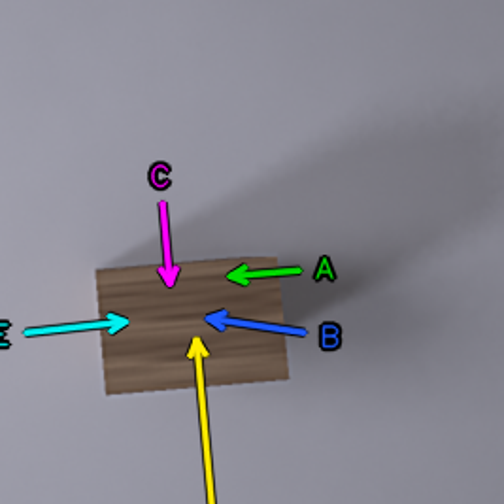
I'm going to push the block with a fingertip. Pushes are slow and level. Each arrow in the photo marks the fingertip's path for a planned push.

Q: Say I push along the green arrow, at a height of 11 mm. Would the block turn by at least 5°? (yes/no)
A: yes
